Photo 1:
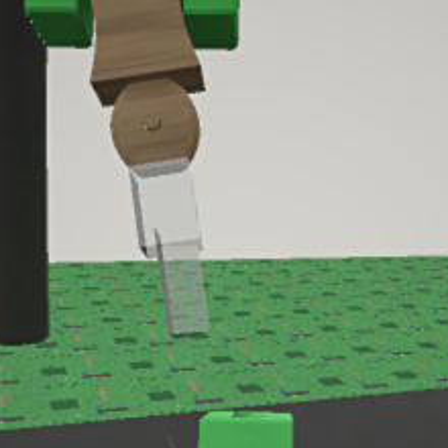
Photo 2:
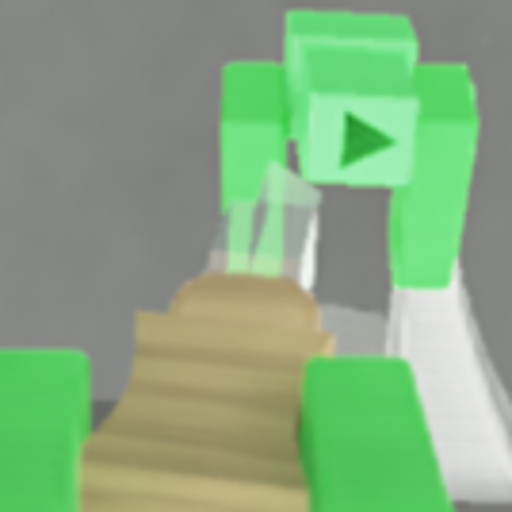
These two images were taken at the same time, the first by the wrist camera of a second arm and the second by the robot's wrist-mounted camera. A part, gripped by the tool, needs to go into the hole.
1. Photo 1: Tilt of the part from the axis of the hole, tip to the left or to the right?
right

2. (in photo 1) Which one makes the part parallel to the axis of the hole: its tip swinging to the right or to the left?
left

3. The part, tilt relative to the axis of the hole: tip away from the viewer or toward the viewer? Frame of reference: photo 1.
toward

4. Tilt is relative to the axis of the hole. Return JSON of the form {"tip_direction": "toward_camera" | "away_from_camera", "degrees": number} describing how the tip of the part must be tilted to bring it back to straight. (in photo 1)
{"tip_direction": "away_from_camera", "degrees": 6}

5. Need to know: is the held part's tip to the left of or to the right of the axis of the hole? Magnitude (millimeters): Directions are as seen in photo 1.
9 mm left

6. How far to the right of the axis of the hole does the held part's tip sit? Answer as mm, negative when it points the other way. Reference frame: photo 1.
-9

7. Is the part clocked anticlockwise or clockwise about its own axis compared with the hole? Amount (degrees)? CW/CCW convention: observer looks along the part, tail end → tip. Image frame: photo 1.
2° anticlockwise
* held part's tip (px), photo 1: (184, 334)
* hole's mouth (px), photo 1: (248, 415)
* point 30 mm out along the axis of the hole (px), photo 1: (252, 207)
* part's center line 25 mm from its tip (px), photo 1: (161, 170)
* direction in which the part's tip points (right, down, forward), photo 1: [0.15, 0.98, -0.14]
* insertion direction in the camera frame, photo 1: [-0.02, 1.00, -0.04]
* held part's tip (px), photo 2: (286, 187)
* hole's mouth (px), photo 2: (361, 141)
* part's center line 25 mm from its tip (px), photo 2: (254, 292)
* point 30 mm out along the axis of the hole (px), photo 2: (394, 280)
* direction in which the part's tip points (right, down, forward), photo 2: [0.18, -0.24, 0.95]
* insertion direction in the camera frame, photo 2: [0.01, -0.34, 0.94]
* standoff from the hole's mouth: 11 mm
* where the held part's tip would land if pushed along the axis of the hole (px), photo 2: (281, 141)
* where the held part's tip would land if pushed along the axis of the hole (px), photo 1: (182, 413)

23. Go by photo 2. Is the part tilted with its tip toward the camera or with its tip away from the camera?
It's tilted 7° with its tip away from the camera.

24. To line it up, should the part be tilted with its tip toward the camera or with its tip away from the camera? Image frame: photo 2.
Tilt it 7° with its tip toward the camera.
